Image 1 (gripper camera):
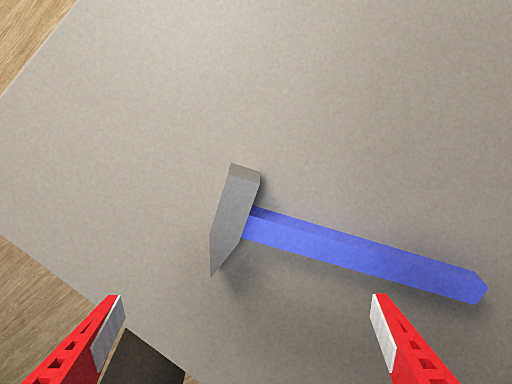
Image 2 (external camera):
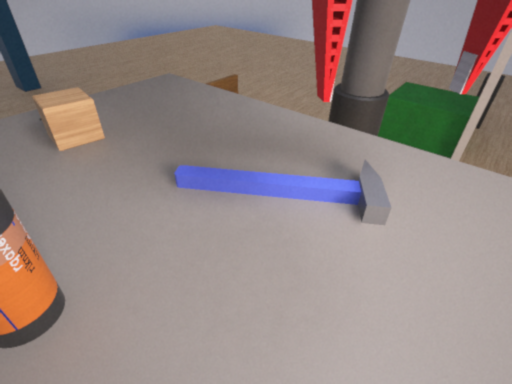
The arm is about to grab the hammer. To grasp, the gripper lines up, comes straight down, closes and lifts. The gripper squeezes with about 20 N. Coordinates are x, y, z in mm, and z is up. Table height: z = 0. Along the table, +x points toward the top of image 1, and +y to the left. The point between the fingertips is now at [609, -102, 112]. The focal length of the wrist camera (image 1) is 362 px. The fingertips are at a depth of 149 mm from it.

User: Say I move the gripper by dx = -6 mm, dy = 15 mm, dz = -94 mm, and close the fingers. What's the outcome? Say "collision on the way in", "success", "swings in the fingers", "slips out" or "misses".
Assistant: success

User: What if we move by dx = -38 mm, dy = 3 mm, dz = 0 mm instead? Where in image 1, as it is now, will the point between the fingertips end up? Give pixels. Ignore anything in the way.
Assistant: [240, 370]

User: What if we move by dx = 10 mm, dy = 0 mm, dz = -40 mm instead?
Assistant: [249, 234]

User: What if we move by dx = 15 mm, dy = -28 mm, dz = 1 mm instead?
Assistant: [317, 280]

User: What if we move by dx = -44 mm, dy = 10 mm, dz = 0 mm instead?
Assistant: [225, 378]
